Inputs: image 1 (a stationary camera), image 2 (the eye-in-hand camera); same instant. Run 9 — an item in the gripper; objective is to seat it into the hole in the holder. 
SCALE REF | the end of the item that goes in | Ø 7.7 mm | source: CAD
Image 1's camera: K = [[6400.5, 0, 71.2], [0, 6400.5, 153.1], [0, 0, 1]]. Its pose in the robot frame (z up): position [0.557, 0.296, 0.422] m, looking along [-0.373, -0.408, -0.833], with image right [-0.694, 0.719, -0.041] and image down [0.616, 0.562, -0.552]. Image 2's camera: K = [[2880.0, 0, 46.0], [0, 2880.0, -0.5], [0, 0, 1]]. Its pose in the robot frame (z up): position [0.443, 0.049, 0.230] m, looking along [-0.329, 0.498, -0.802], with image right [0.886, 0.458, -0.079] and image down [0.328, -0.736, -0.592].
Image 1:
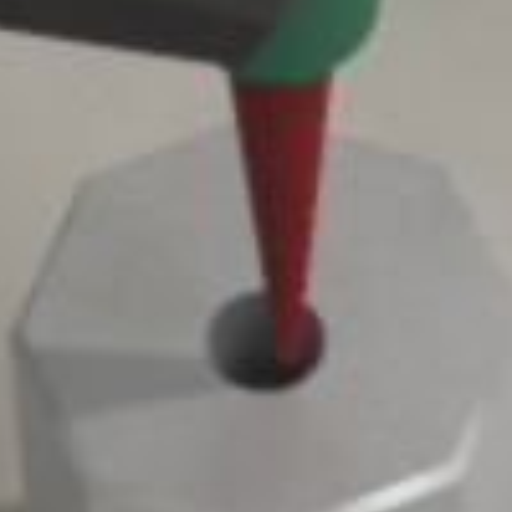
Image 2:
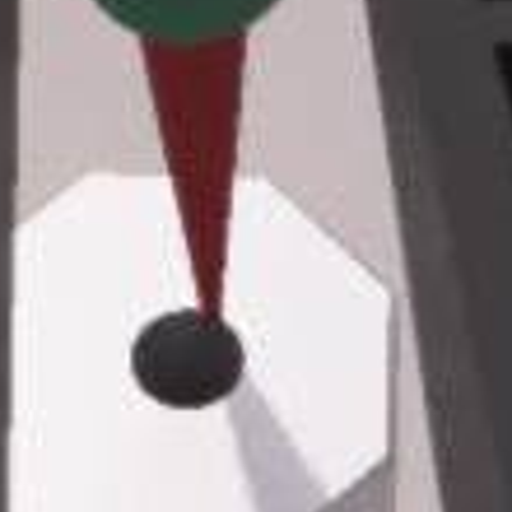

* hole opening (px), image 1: (265,341)
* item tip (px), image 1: (287,353)
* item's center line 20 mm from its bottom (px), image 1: (283,190)
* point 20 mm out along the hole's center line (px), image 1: (260,179)
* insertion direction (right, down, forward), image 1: [0.04, 0.55, 0.83]
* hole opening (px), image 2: (187,358)
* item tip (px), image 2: (211,316)
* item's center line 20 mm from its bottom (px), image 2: (201,160)
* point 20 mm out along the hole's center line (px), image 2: (175,205)
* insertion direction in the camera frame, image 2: [0.08, 0.59, 0.80]
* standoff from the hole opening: 2.1 mm
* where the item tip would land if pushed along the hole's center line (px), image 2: (212,332)
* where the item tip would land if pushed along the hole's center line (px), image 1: (287,369)

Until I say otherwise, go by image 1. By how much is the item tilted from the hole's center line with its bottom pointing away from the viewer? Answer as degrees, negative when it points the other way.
0

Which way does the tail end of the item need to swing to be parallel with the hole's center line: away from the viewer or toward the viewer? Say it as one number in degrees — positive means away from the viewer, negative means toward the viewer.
0

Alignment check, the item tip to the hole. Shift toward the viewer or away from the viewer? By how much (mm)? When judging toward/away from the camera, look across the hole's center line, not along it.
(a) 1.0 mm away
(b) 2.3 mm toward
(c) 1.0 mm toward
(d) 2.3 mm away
d

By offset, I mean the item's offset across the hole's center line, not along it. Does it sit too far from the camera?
No.
